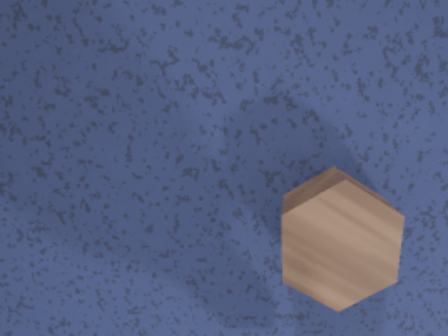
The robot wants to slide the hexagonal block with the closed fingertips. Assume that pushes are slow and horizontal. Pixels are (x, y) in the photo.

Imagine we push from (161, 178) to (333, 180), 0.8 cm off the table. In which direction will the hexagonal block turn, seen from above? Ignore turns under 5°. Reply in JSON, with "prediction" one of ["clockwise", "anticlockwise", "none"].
{"prediction": "clockwise"}
